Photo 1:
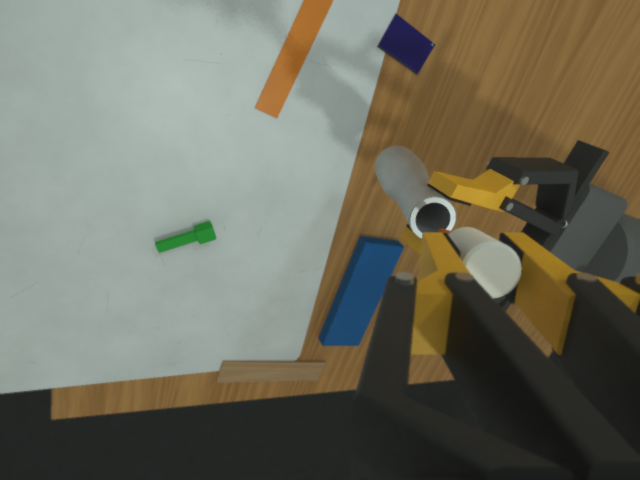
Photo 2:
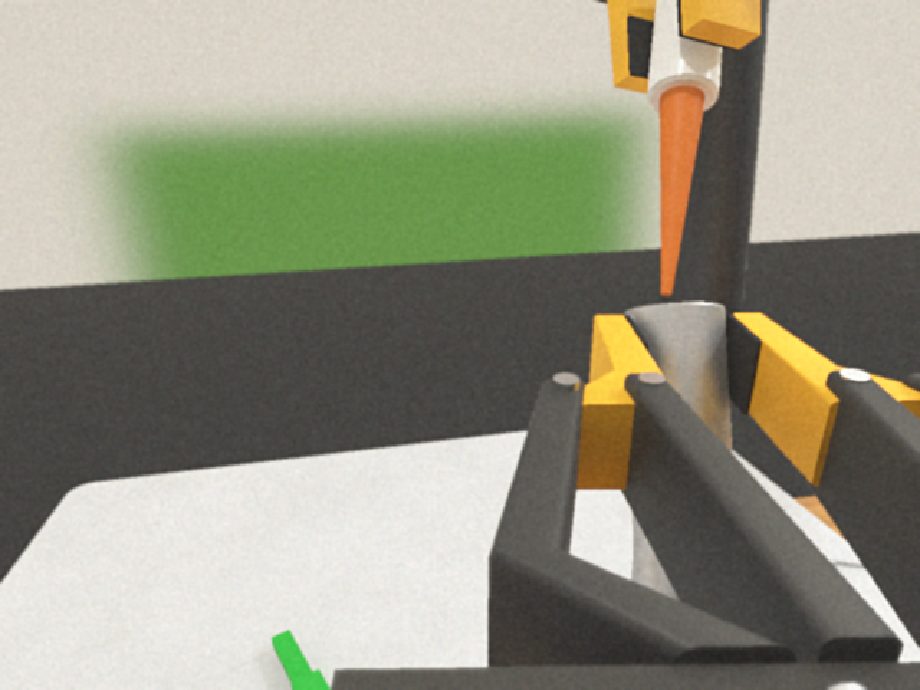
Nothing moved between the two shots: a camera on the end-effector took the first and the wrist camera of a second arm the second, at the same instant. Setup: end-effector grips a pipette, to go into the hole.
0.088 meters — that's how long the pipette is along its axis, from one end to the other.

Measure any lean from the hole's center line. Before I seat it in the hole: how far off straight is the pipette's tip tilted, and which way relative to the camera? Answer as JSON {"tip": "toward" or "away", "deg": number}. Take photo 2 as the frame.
{"tip": "toward", "deg": 12.1}

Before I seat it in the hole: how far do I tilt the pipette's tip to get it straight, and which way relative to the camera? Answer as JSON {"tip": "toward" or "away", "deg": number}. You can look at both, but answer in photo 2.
{"tip": "away", "deg": 12.1}

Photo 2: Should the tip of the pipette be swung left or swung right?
It should be swung right.

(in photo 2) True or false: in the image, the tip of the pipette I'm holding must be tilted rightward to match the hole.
True

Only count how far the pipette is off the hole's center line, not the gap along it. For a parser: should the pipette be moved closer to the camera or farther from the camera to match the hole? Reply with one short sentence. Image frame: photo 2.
It should be moved farther from the camera.

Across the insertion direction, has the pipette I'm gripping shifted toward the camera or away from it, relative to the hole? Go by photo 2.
It has shifted toward the camera.
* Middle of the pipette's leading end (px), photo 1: [440, 230]
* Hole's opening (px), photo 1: [432, 219]
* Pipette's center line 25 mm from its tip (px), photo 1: [450, 238]
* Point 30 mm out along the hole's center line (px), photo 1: [449, 242]
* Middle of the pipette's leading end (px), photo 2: [666, 294]
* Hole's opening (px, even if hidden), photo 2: [673, 309]
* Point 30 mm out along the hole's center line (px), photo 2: [668, 188]
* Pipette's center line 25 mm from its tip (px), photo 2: [674, 198]
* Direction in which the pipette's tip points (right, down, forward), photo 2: [-0.15, 0.96, -0.25]
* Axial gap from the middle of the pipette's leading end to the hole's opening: 2.9 mm
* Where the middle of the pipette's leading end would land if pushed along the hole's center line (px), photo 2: [667, 307]
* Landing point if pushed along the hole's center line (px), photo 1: [438, 228]
